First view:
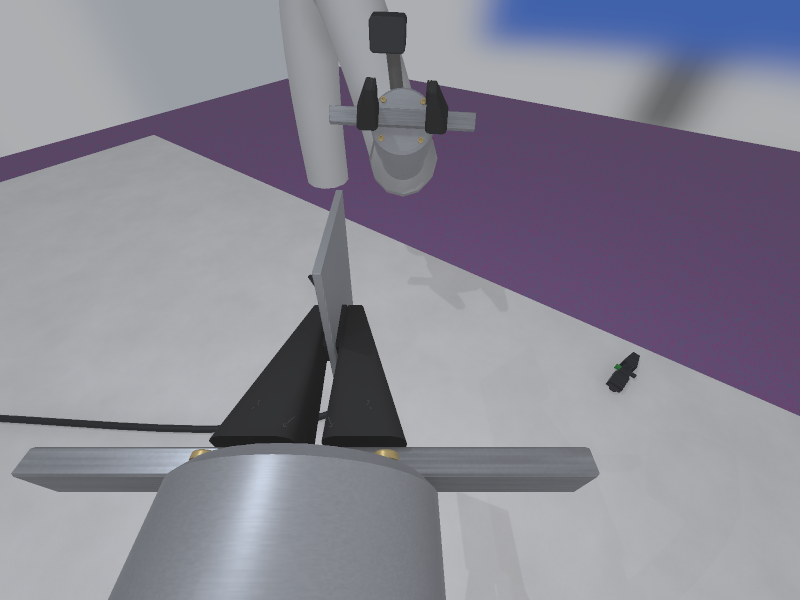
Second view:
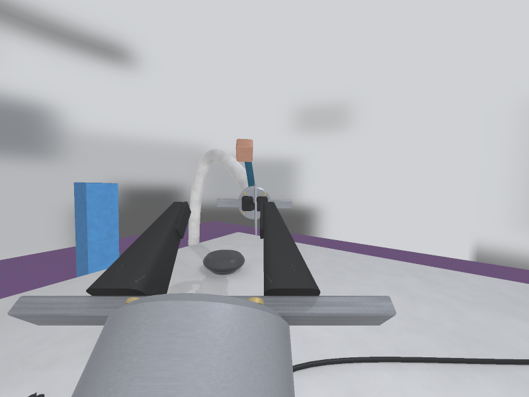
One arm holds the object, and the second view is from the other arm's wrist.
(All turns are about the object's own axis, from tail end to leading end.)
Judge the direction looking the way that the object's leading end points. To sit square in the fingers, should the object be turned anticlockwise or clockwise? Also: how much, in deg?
2.0° anticlockwise
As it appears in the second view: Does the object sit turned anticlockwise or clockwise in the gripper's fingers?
Anticlockwise
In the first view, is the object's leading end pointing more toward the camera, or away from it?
Away
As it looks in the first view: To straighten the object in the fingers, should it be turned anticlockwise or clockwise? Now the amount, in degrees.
2.0° anticlockwise
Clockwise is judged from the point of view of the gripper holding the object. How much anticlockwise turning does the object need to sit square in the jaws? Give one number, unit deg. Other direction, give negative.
+2.0
